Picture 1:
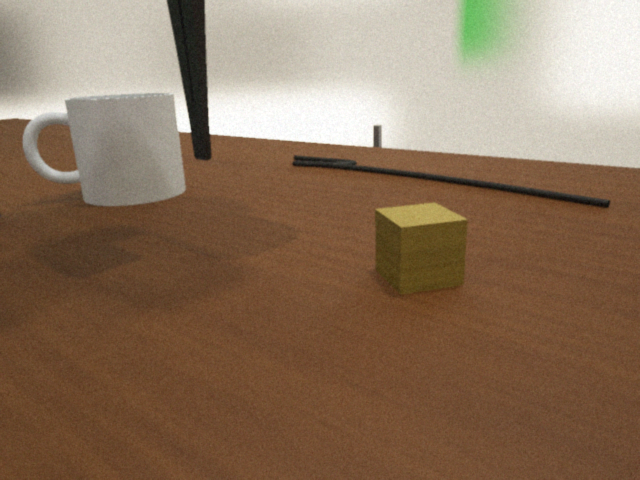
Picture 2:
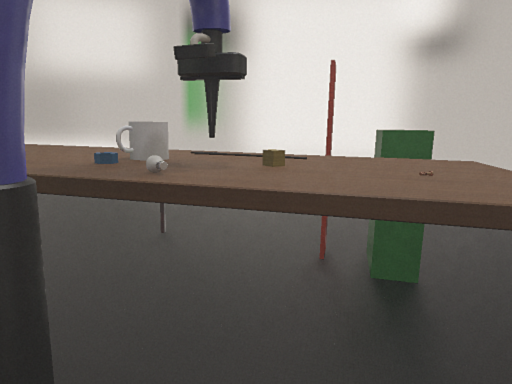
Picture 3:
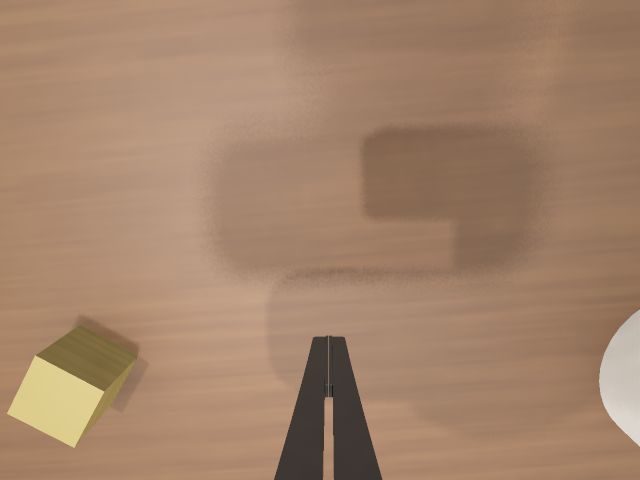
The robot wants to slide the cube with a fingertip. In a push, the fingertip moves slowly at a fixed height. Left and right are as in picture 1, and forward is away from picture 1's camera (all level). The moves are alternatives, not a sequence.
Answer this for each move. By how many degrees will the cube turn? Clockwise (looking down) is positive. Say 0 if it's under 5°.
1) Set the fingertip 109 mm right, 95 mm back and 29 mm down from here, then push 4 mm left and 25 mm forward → 19
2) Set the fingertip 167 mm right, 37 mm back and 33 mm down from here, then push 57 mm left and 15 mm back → -35
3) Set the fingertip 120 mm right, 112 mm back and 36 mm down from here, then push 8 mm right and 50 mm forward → -26
